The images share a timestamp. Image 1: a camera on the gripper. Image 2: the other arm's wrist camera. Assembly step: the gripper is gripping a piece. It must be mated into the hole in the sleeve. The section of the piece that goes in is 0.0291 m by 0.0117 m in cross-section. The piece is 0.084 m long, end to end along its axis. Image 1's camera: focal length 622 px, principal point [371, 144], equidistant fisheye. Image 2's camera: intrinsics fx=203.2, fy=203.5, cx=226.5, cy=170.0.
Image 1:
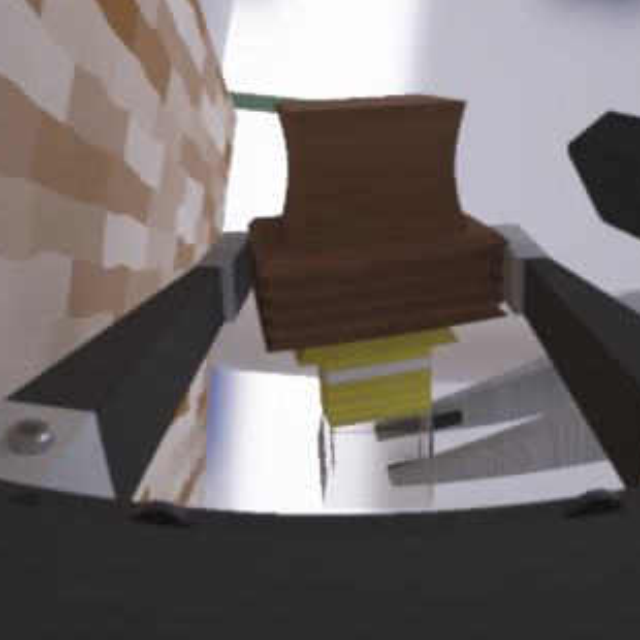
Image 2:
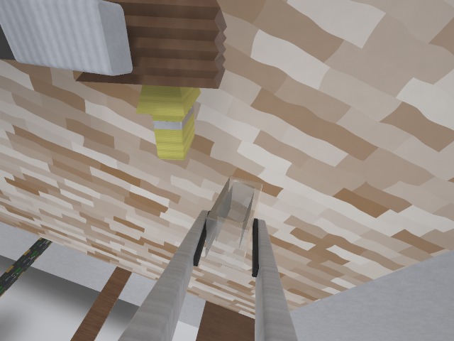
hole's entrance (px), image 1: [375, 420]
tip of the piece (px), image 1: [375, 409]
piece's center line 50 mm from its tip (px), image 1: [368, 239]
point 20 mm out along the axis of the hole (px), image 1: [374, 368]
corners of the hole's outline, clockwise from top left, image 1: [332, 410], [419, 409], [421, 429], [328, 430]
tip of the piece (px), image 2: [178, 146]
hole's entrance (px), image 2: [238, 198]
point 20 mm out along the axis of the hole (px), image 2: [242, 165]
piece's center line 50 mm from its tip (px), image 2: [168, 21]
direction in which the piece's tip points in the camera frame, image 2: [-0.05, 0.85, 0.52]
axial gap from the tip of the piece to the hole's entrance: 0.0237 m
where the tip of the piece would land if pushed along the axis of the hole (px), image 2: [181, 184]
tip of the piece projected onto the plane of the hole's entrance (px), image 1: [377, 476]
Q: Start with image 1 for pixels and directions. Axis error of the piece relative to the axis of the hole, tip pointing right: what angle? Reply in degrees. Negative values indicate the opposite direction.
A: 1
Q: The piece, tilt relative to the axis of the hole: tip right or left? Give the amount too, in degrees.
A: right, 1 degree
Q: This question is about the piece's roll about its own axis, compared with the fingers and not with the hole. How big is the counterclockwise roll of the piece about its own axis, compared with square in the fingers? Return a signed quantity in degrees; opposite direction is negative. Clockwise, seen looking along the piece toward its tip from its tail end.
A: 14
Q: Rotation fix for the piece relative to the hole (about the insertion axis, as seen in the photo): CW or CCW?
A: CW
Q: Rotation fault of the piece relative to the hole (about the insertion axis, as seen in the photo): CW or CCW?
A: CCW
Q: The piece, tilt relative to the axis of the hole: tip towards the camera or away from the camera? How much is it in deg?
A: away, 2 degrees
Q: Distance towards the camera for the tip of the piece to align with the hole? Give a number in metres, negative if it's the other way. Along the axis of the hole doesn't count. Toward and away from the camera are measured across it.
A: -0.0328
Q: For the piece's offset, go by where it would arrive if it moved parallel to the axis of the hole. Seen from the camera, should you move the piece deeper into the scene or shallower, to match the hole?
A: Deeper
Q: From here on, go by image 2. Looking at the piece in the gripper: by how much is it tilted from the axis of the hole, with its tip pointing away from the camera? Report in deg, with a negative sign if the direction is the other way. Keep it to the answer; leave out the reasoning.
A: -1
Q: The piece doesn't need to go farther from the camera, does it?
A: No, it doesn't.
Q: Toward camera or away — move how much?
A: 10.6 mm toward the camera.
